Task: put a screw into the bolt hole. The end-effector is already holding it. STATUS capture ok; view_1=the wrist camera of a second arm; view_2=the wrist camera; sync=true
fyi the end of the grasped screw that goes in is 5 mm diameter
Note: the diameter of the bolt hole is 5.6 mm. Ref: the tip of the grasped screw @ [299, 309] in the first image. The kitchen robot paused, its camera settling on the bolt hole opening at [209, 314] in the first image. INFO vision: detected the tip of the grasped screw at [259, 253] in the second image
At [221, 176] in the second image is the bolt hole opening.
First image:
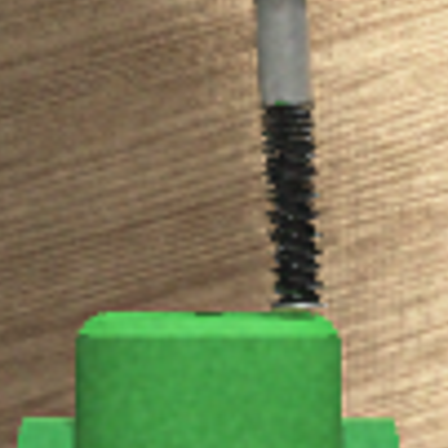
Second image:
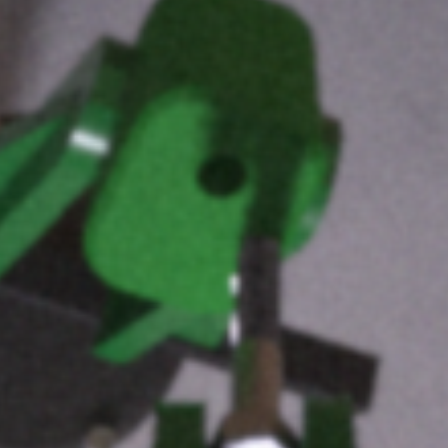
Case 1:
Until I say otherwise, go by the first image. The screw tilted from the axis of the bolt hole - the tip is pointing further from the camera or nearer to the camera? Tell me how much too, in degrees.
Nearer, 2 deg
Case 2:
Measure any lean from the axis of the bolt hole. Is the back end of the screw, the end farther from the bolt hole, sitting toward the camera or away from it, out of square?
Away from it
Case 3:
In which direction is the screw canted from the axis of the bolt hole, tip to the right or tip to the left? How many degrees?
Right, 2 deg
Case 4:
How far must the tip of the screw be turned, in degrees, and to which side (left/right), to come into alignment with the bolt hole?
2 degrees, left
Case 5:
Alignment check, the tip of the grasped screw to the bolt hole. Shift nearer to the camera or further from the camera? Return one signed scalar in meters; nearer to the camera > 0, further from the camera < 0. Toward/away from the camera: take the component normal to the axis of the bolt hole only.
-0.0069
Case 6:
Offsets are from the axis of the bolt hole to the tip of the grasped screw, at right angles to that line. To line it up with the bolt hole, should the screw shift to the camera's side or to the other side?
the other side
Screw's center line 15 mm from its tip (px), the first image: [288, 124]
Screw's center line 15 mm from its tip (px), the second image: [256, 347]
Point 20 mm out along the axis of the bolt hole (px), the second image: [218, 306]
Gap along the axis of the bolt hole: 0.0006 m
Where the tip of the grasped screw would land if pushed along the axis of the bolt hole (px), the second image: [259, 249]
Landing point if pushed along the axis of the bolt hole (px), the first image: [299, 316]
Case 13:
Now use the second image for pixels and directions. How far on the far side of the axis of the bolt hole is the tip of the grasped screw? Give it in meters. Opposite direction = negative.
0.0094
